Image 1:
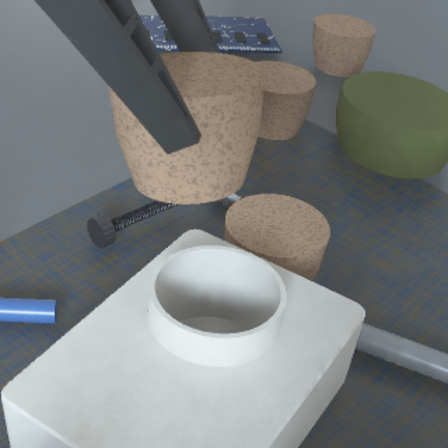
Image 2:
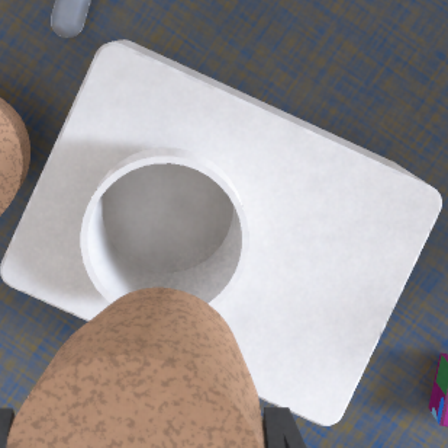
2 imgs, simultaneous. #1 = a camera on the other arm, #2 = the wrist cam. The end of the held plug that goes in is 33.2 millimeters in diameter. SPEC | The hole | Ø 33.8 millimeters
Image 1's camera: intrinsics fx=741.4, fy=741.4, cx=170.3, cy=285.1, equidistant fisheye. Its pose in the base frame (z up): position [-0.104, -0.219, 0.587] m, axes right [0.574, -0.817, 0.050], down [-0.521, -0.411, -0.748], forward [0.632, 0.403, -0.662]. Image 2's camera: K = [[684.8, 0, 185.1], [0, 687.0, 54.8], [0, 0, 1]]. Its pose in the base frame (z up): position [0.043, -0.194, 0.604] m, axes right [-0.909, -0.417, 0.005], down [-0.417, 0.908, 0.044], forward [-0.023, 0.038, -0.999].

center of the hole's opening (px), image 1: [218, 288]
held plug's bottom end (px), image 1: [189, 178]
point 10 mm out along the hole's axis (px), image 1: [221, 259]
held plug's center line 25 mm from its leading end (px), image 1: [186, 78]
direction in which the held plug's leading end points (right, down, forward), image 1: [0.04, 0.83, 0.55]
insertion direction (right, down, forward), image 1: [-0.05, 0.75, 0.66]
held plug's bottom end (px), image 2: [163, 359]
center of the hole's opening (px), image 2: [164, 240]
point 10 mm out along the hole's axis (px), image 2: [163, 255]
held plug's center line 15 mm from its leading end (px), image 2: [148, 419]
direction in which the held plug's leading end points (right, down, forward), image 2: [0.11, -0.15, 0.98]
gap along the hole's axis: 33 mm
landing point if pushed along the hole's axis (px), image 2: [167, 285]
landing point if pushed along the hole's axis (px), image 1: [181, 284]
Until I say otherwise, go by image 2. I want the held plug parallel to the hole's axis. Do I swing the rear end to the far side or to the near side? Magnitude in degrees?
near side, 6.9 degrees
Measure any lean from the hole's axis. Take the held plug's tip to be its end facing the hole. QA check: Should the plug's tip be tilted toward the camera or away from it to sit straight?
The tip should be tilted 6.9° away from the camera.
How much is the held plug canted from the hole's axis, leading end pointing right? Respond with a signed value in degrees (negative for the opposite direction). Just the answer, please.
6.3
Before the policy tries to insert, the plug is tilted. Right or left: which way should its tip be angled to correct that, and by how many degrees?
Left, 6.3 degrees
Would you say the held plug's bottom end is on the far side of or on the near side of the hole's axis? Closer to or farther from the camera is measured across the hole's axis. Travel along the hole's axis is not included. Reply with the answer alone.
far side
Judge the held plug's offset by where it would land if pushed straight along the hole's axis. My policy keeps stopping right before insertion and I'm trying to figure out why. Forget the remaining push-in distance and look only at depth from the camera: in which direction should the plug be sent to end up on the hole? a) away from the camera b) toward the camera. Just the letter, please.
b
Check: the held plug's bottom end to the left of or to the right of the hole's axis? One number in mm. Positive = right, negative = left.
1
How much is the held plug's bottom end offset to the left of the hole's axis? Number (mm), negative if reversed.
-1
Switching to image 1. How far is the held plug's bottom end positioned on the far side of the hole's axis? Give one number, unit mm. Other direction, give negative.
0
